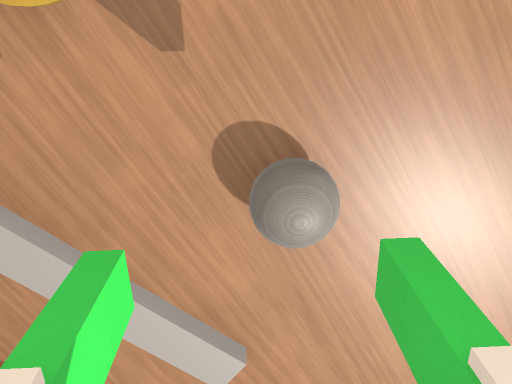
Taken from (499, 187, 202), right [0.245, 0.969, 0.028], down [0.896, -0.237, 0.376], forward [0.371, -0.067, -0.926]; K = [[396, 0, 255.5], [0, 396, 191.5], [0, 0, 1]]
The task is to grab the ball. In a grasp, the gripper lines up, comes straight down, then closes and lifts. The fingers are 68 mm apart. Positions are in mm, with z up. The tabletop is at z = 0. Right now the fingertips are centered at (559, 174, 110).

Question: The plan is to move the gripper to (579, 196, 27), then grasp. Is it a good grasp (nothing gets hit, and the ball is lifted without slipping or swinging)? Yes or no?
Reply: Yes

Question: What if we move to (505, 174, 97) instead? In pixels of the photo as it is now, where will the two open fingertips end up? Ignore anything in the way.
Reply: (65, 74) and (333, 64)
